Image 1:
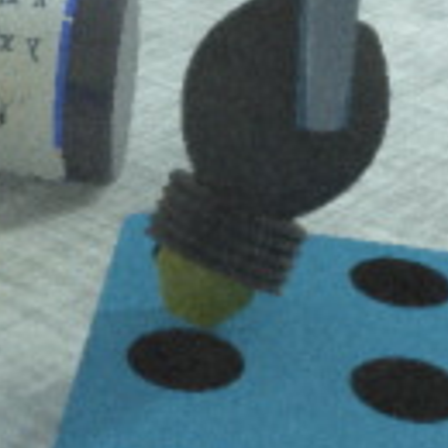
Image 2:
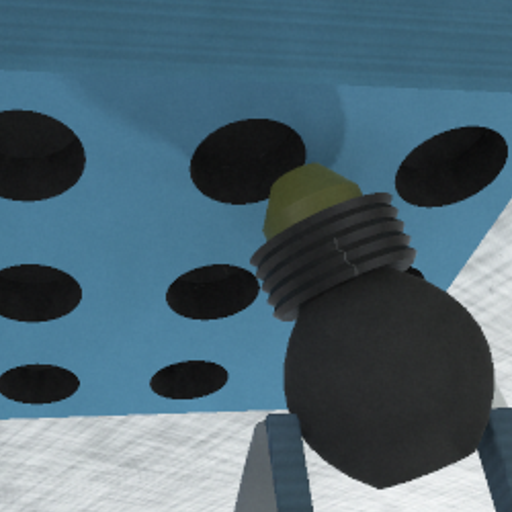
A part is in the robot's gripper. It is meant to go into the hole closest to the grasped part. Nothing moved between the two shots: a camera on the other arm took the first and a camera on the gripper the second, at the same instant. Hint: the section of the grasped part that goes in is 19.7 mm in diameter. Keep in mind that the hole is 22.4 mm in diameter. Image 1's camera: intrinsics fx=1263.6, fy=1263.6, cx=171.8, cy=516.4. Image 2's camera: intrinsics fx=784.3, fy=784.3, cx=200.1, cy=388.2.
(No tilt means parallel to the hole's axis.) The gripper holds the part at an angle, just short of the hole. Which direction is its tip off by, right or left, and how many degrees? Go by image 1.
Left, 18 degrees
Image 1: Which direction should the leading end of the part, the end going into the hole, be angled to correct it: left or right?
right
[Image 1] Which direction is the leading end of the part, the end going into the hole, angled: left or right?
left
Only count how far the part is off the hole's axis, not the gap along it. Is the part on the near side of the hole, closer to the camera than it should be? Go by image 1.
No
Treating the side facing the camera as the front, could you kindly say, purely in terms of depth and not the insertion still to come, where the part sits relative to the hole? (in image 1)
Behind it
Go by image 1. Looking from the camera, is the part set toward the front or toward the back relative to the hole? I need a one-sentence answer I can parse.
It is set toward the back.
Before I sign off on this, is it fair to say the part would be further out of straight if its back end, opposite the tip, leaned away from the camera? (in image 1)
Yes
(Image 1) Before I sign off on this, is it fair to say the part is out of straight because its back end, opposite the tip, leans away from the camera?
Yes
